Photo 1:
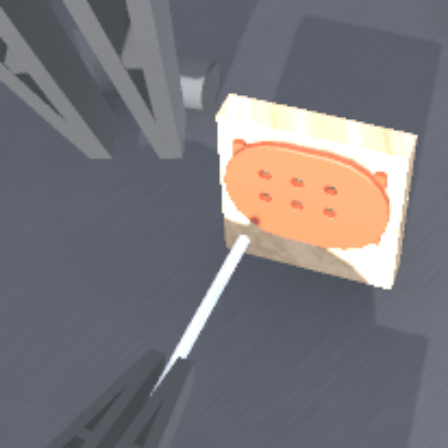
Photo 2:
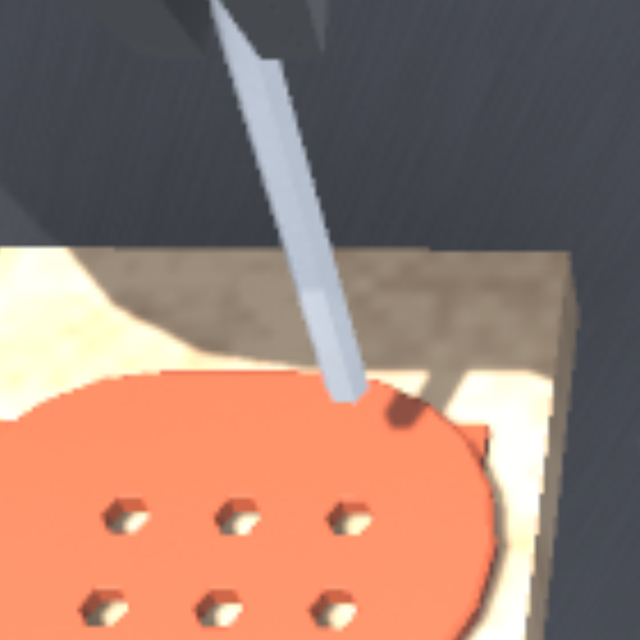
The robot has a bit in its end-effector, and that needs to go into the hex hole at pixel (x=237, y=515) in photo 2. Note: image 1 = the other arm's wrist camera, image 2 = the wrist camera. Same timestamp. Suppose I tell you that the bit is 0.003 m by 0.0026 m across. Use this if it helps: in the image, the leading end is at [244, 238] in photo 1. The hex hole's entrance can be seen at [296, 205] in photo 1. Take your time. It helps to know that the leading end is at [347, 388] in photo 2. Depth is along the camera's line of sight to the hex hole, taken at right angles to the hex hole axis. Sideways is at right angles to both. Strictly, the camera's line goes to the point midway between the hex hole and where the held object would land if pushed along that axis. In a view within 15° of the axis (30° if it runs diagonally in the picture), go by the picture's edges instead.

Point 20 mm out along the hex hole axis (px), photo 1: [269, 266]
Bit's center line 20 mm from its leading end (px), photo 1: [211, 298]
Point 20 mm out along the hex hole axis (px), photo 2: [173, 350]
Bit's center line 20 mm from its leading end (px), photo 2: [298, 219]
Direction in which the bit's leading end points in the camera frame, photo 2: [-0.02, 0.57, 0.82]
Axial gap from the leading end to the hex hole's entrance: 11.0 mm
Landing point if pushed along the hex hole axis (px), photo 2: [373, 476]
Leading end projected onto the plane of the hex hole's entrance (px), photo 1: [260, 206]
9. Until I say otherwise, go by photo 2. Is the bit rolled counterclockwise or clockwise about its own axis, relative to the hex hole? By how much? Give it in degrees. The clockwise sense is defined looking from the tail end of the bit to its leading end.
Unclear from this view: probably between 25 degrees clockwise and 6 degrees counterclockwise. I'd look again from closer, or from another side.
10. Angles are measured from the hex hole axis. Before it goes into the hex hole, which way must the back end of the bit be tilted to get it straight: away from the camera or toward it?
The back end must be tilted 4° away from the camera.
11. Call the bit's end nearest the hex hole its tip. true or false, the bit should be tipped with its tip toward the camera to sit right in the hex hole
true
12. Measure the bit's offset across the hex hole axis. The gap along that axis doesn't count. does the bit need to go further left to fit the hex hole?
yes
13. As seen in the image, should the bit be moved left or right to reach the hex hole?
Left
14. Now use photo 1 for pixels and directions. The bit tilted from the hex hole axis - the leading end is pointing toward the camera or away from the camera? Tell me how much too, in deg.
Away, 3 degrees
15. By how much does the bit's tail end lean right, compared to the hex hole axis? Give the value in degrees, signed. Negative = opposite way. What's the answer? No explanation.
-3
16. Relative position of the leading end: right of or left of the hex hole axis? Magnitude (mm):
Left, 7.9 mm
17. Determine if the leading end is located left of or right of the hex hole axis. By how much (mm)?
Left, 7.9 mm
